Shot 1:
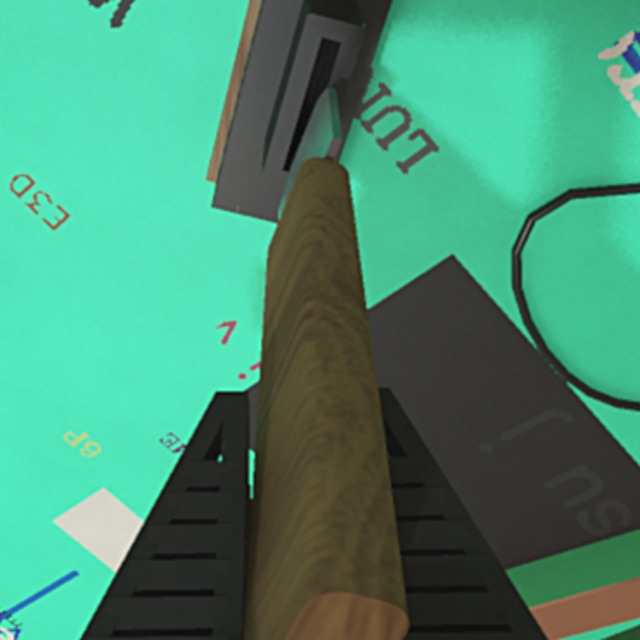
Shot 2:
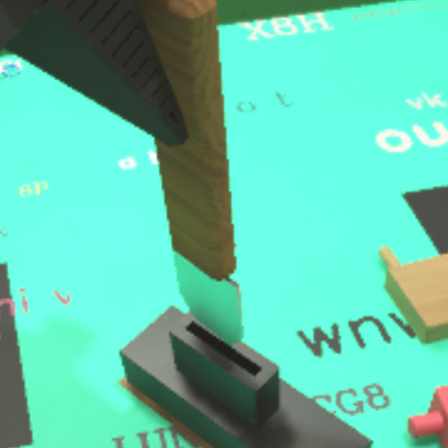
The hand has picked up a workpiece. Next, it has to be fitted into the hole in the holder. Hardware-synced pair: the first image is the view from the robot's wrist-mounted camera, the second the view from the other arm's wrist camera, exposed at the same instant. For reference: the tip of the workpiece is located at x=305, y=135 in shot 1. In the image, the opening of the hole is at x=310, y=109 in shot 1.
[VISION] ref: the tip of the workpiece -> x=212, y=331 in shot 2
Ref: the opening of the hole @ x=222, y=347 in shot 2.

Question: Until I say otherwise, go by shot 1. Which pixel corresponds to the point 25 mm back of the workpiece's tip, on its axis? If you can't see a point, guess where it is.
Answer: x=306, y=191
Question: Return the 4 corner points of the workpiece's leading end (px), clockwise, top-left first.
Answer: x=317, y=100, x=321, y=101, x=294, y=169, x=290, y=168
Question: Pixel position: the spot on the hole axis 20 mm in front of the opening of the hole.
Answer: x=312, y=148
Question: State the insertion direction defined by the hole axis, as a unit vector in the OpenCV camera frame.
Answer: [0.03, -0.49, 0.87]
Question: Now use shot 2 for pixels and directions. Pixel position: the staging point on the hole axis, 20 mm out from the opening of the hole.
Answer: x=218, y=307
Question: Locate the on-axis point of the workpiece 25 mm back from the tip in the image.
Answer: x=206, y=277
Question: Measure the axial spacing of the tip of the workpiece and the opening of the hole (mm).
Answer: 5.5
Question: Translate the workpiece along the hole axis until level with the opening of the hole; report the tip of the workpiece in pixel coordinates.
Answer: x=214, y=341
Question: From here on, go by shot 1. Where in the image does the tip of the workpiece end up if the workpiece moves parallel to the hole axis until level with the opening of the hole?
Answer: x=305, y=125
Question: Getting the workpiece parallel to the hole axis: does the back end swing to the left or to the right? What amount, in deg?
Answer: 0 degrees
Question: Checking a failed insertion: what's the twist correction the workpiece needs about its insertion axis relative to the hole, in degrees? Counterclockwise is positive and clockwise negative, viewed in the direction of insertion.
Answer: 4°
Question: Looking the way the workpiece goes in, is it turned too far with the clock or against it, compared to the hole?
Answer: With it
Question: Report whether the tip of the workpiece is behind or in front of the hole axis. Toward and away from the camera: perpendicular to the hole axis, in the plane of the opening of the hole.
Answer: Behind
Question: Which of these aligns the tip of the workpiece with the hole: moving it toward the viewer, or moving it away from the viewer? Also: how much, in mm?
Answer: 3.5 mm toward
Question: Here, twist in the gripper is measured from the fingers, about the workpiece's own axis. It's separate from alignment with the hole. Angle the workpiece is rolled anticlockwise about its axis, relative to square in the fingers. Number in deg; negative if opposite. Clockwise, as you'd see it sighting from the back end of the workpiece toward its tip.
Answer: -21
